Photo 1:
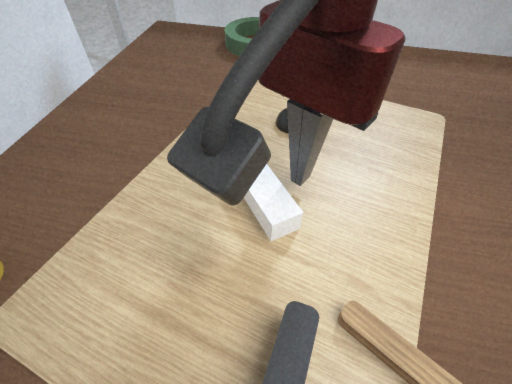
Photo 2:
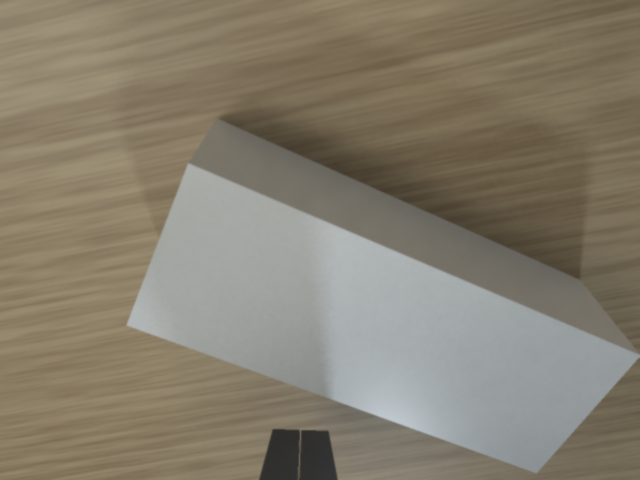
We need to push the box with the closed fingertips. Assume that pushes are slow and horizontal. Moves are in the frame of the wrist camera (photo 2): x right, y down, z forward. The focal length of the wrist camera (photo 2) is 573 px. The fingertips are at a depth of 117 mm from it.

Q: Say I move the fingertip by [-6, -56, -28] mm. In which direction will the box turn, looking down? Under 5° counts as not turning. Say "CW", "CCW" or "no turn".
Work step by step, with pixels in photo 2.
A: The push goes from [299, 455] to [255, 166].
In photo 2, it goes mostly up.
The center of mass is at [380, 299]. Projected to the push's height, it's at [381, 307].
The push's line passes left of the center of mass.
Pushing up, left of the center of mass, turns it clockwise.
Answer: CW

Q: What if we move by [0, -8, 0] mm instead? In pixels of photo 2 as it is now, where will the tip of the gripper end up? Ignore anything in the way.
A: [299, 415]

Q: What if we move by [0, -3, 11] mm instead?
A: [301, 423]
